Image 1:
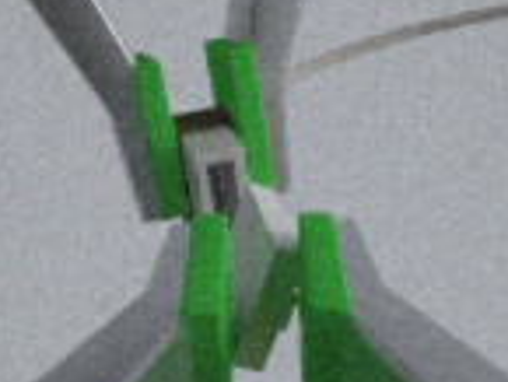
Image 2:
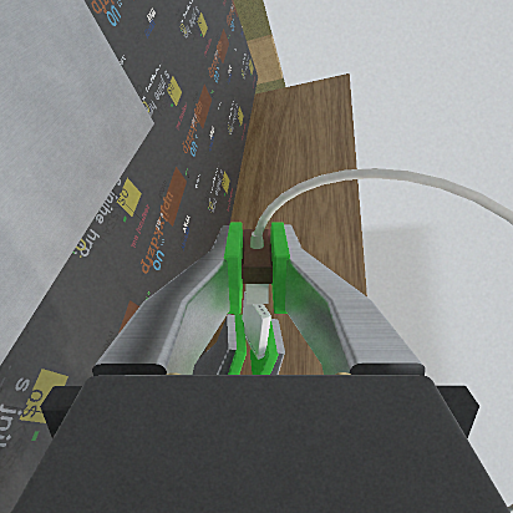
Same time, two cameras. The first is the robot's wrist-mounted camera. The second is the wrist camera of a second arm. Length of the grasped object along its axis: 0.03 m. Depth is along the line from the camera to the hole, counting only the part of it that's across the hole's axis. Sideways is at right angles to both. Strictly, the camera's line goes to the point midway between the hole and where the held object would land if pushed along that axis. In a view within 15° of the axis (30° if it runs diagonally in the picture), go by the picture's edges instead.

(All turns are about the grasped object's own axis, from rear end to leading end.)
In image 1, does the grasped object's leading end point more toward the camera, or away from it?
Away

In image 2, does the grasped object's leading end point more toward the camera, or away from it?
Toward

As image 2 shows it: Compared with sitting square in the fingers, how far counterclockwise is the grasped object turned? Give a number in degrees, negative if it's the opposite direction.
21

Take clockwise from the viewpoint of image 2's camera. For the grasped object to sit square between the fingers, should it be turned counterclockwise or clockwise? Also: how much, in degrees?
Clockwise, 21°

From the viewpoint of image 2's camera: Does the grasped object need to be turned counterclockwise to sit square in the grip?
No

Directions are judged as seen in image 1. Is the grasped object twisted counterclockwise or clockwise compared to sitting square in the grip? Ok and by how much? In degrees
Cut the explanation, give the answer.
Clockwise, 21°
